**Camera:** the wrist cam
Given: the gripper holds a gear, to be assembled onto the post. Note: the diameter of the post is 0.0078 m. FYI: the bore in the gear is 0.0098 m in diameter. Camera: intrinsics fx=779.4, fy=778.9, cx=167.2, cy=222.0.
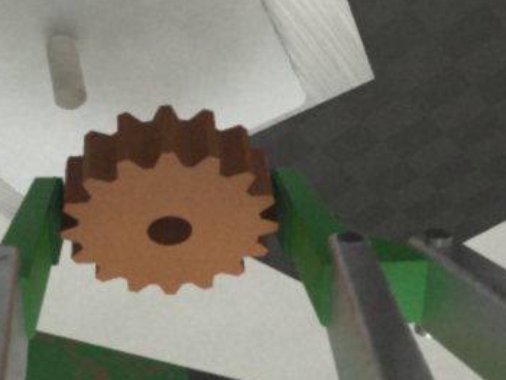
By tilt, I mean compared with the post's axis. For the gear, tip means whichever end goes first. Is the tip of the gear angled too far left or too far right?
Too far right
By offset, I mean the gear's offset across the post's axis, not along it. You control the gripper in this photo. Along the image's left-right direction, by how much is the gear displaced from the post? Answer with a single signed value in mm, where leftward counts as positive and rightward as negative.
-17.4 mm
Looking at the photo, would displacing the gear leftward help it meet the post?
Yes
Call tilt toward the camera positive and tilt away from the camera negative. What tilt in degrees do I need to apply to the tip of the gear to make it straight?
+8°
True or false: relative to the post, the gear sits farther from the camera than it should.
True
